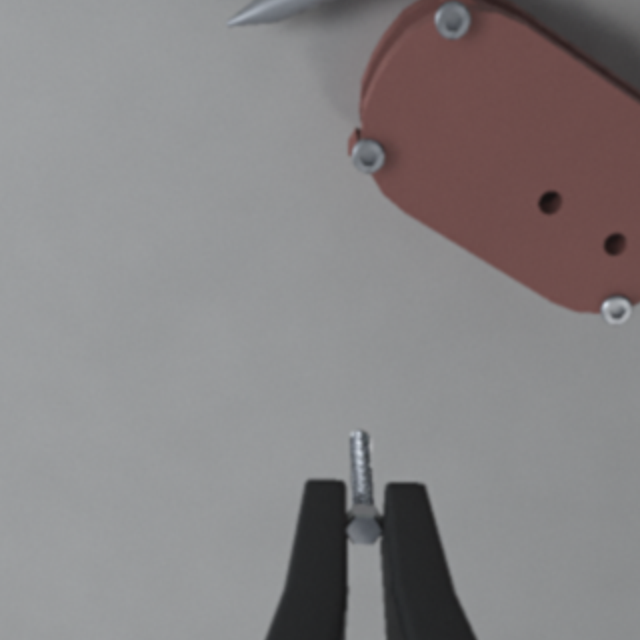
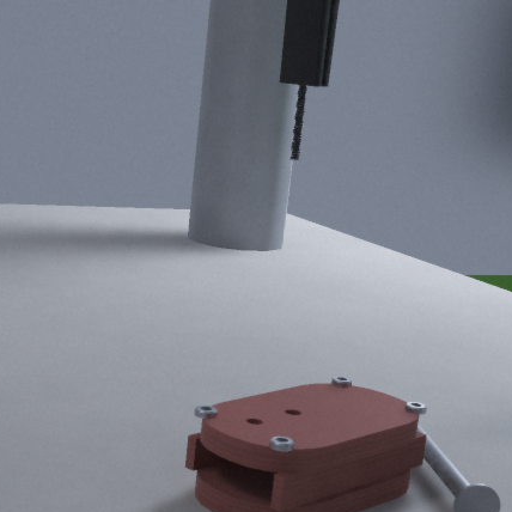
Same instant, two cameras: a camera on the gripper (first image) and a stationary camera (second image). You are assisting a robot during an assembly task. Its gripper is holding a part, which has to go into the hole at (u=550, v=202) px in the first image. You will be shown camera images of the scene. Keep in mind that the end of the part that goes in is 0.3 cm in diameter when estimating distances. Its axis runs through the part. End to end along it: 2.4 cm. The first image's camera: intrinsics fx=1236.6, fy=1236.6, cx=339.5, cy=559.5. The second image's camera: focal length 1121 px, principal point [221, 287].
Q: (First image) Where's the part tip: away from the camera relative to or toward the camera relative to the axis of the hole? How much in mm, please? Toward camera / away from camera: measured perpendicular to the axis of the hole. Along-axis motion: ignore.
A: away, 3 mm
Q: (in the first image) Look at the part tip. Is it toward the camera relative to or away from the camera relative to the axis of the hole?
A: away
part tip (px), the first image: [360, 438]
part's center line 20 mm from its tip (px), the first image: [363, 513]
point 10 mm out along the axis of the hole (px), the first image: [558, 222]
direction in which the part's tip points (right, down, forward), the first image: [-0.01, -0.58, 0.82]
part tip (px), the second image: [294, 159]
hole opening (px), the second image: [292, 412]
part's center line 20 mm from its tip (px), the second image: [302, 89]
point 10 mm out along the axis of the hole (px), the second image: [297, 376]
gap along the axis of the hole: 63 mm
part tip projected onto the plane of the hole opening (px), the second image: [270, 370]
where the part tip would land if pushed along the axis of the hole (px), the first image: [353, 271]
